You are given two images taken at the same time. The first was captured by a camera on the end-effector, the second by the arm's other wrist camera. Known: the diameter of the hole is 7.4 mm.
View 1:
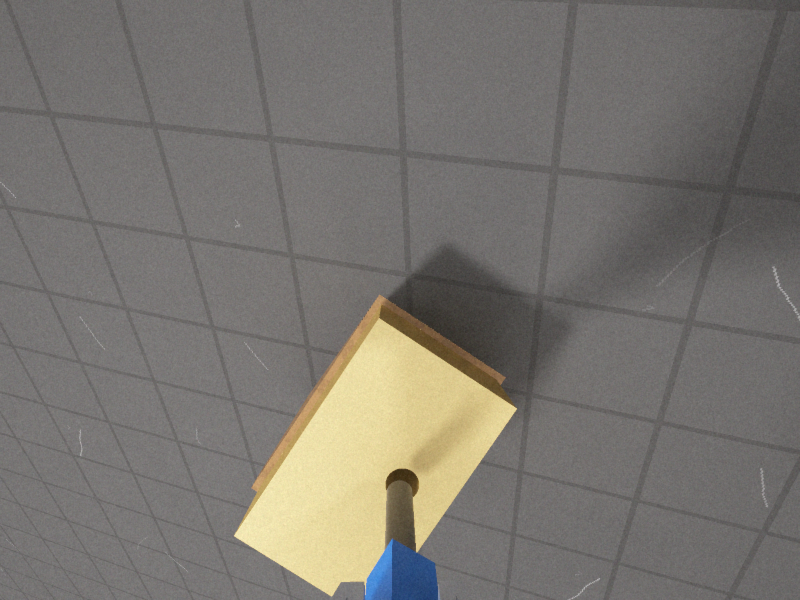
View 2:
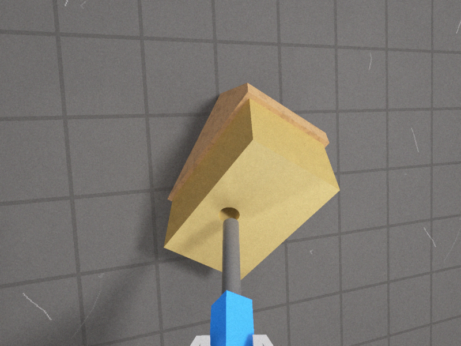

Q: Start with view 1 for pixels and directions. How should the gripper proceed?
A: It's lined up and straight, so push it straight in.
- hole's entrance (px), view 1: x=402, y=484
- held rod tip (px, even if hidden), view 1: x=399, y=491
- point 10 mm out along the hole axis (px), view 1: x=402, y=503
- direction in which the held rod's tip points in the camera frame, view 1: [-0.01, -0.12, 0.99]
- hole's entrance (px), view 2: x=229, y=215
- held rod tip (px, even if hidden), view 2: x=230, y=222
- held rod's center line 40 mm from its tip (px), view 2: x=231, y=332
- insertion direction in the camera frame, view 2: [0.00, -0.61, 0.80]
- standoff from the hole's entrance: 3.8 mm
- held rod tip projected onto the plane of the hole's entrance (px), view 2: x=230, y=215
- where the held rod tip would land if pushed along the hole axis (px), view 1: x=399, y=484
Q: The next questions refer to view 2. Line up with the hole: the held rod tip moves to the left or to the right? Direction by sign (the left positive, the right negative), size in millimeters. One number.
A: 0.6
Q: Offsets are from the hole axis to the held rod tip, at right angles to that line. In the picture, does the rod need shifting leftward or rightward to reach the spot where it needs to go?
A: It needs shifting leftward.
